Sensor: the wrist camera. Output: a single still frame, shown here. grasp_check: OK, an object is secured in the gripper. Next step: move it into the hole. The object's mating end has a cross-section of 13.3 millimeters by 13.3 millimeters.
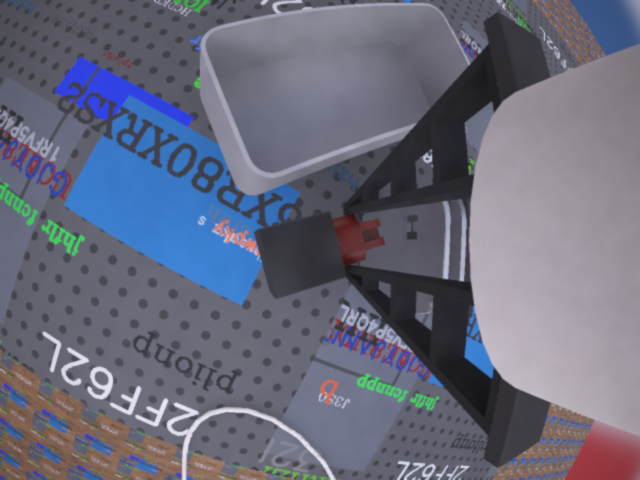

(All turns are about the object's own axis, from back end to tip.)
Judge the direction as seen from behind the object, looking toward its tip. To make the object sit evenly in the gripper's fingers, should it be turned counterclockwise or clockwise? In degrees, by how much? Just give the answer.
Clockwise, 2°
